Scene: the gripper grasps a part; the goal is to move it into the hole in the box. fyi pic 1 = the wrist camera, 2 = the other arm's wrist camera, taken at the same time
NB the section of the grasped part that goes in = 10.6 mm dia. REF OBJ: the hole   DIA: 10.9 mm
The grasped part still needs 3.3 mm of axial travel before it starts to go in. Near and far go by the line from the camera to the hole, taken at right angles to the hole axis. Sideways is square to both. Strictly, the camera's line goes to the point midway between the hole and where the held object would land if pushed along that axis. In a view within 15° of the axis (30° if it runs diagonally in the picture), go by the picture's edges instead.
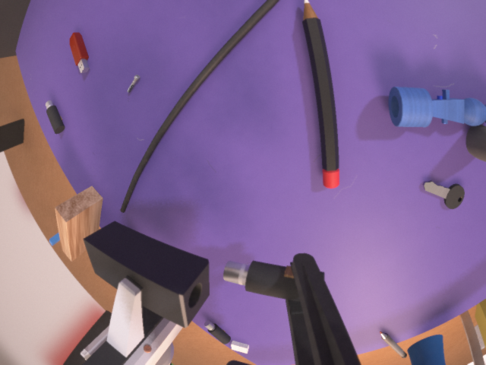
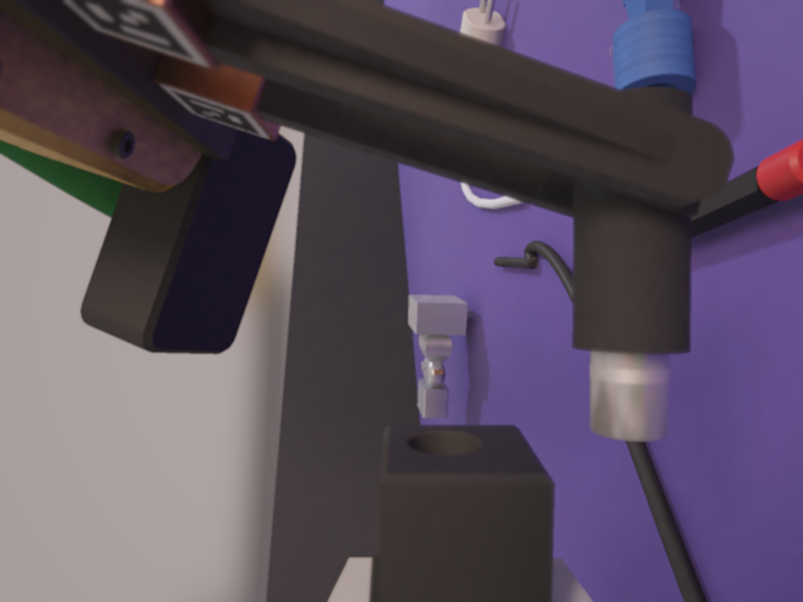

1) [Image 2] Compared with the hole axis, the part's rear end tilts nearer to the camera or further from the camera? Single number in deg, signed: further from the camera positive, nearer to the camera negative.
4
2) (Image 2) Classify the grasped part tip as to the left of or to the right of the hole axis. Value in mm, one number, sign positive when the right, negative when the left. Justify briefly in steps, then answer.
Leading end at (628, 432), hole at (443, 442)
Gap along the axis ≈ 3.3 mm
Pushed straight in, it lands at (627, 454)
Its miss has a component of 184.5 px to the right
Scale that way ≈ 6.94 px/mm
Offset = 184.5 / 6.94 = 26.6 mm
So: 26.6
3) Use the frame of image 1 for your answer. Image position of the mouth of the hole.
(195, 295)
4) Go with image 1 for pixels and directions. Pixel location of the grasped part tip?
(227, 270)
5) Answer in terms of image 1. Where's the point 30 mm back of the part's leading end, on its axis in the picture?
(286, 283)
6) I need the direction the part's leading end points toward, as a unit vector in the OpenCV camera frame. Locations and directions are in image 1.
[-0.95, -0.11, 0.30]
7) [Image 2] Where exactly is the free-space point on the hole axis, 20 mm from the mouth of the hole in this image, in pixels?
(444, 311)
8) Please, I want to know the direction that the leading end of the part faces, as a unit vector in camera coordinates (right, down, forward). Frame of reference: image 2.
[-0.01, 1.00, 0.01]
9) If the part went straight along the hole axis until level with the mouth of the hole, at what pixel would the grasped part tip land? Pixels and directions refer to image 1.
(221, 268)
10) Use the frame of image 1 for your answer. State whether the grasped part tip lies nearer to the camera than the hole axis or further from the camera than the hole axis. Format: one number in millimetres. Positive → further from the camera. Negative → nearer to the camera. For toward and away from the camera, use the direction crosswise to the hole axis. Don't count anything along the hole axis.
21.3
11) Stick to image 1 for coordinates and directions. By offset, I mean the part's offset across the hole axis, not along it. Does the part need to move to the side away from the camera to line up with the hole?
No
